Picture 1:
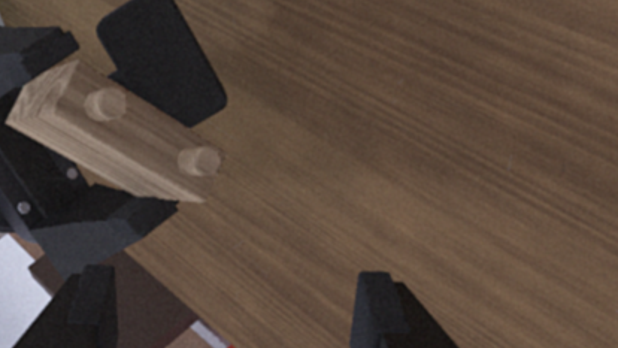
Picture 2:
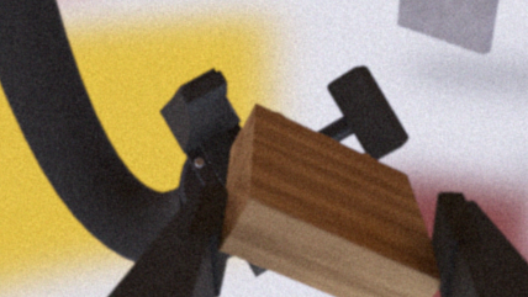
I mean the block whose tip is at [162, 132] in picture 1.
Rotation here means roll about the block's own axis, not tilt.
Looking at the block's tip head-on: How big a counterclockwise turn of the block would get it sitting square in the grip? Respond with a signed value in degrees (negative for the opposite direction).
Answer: -28.1
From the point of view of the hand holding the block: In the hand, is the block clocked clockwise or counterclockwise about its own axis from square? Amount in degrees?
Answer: clockwise, 28.1 degrees
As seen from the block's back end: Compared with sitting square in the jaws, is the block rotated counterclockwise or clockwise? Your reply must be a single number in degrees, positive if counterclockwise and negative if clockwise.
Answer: -28.1
